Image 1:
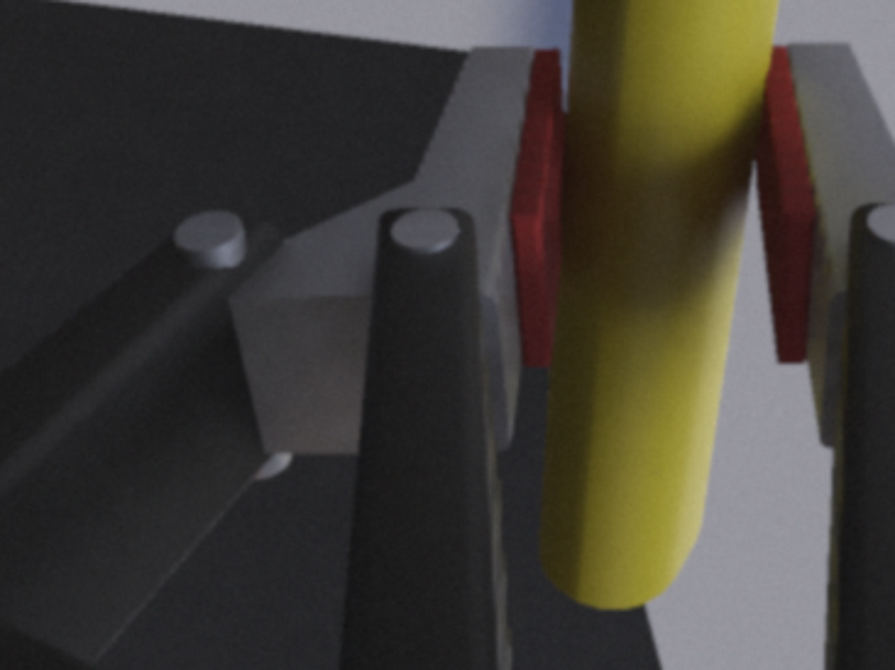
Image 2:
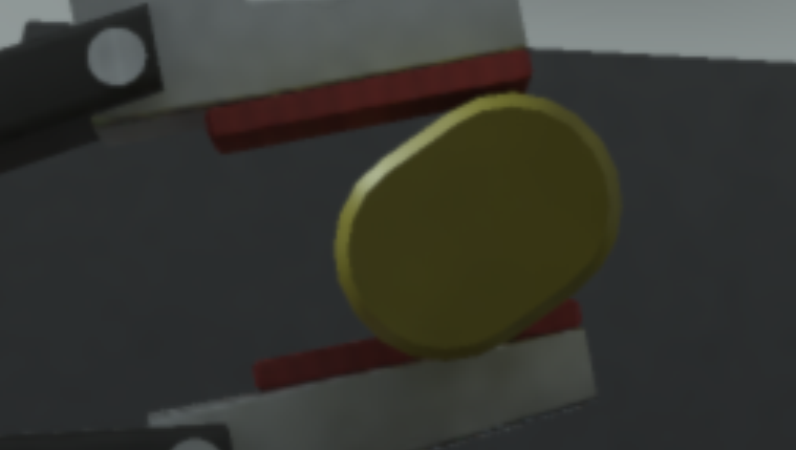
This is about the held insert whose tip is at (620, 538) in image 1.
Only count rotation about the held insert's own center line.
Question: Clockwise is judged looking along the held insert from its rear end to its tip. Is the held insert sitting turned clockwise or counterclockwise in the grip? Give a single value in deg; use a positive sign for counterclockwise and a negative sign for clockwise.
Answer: -24
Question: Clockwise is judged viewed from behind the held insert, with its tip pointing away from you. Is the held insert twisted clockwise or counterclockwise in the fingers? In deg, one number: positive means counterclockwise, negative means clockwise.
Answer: -24
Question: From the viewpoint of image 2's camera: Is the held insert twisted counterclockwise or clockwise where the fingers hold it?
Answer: counterclockwise
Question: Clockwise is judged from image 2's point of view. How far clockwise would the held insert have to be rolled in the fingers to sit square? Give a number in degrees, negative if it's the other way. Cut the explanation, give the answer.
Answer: 24
